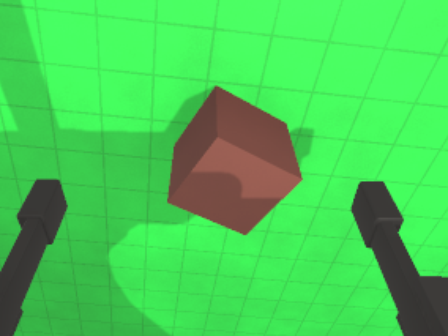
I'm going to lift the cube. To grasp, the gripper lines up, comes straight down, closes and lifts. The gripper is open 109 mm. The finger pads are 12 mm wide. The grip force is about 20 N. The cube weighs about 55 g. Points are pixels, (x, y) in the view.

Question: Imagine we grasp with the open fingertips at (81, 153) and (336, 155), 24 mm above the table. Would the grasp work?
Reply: Yes
